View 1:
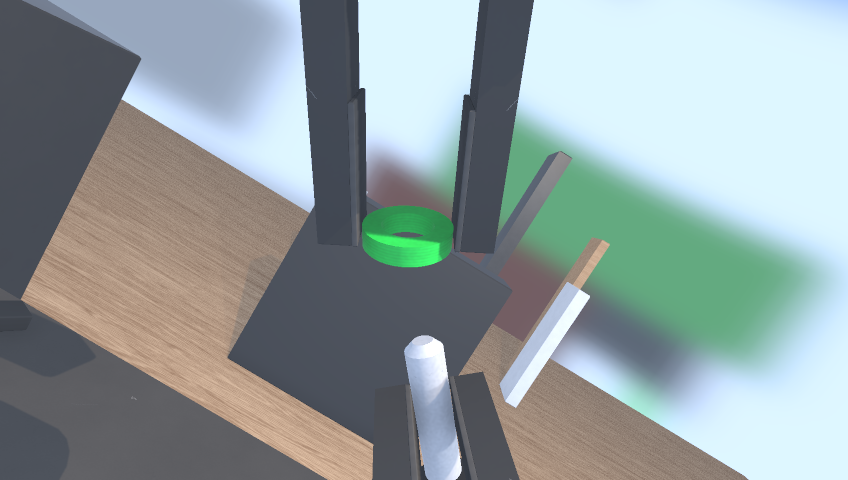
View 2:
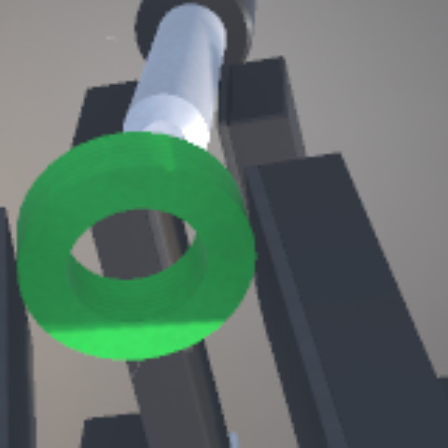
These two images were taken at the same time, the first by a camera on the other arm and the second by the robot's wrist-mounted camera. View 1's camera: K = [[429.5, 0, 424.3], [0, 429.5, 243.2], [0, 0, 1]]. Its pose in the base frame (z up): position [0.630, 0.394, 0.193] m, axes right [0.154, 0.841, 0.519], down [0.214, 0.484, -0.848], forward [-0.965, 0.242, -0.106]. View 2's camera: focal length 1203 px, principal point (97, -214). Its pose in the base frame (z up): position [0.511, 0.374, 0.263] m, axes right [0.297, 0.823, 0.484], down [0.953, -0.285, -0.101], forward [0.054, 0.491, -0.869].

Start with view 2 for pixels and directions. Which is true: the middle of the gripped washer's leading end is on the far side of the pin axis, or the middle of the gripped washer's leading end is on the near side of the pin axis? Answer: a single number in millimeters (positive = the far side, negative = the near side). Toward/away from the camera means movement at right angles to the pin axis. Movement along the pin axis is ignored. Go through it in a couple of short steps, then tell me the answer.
View 2: leading end at (131, 225), pin at (163, 143)
View 1: leading end at (407, 244), pin at (422, 340)
Let g be the gap along the axis, d the offset away from view 2's camera, and s the offset to the right in view 2
s ≈ -0.7 mm
In view 2 it looks 6.4 mm out along the axis: 0.4 g + 0.92 d + 0.01 s = 6.4
In view 1 it looks 18.4 mm out along the axis: 0.9 g - 0.39 d - 0.2 s = 18.4
Solving: g = 19.6 mm, d = -1.6 mm
Final answer: -1.6

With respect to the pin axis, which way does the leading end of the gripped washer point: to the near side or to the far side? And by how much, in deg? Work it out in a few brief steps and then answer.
Leading end at (131, 225)
10 mm back along its center line: (146, 326)
If it were straight, that would be at (111, 294)
The difference has a component of 23.6 px to the far side
At about 13.79 px/mm, that's 23.6 / 13.79 = 1.7 mm
Its tail end leans asin(1.7 / 10) = 10° that way, so its leading end points to the near side
Final answer: 10° to the near side

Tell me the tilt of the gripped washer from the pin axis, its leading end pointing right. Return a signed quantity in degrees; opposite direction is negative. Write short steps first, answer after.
Leading end at (131, 225)
10 mm back along its center line: (146, 326)
If it were straight, that would be at (111, 294)
The difference has a component of 42.9 px right
At about 15.0 px/mm, that's 42.9 / 15.0 = 2.9 mm
Its tail end leans asin(2.9 / 10) = 17° that way, so its leading end points left
Final answer: -17

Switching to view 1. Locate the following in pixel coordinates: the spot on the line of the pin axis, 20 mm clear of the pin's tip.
(407, 244)

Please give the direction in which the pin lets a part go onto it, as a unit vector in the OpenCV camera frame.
[0.15, 0.96, 0.24]

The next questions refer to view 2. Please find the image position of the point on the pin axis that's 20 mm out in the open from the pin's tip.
(134, 249)

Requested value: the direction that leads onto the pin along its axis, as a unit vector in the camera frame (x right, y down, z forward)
[0.16, -0.11, 0.98]

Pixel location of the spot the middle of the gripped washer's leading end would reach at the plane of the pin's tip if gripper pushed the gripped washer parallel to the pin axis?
(159, 125)

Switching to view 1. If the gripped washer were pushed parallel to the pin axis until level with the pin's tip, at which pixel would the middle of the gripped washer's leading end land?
(422, 336)

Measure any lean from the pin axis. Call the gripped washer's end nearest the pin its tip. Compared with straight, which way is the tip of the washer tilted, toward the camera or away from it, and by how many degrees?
Away from the camera, 17°

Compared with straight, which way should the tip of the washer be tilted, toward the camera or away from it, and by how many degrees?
Toward the camera, 17°
